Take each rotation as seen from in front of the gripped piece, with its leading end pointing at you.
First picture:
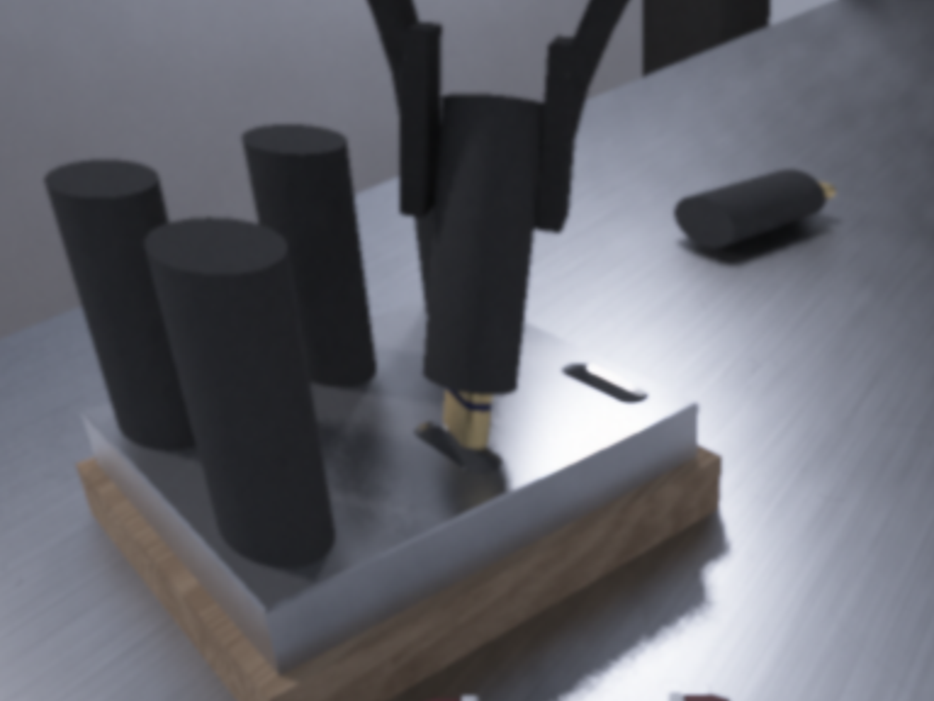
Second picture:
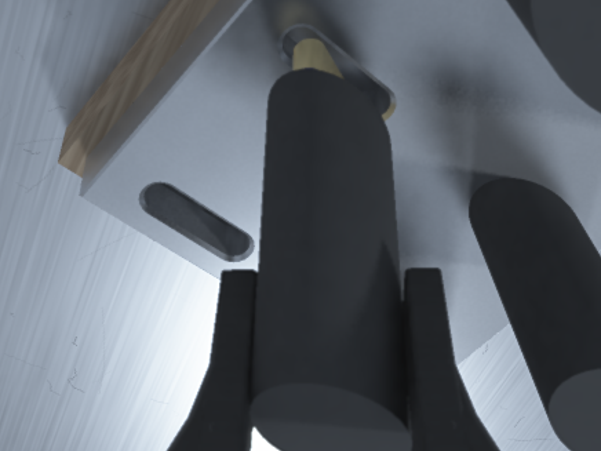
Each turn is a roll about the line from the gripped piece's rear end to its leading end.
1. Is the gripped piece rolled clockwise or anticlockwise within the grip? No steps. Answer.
clockwise

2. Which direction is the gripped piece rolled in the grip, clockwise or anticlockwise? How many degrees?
clockwise, 23 degrees
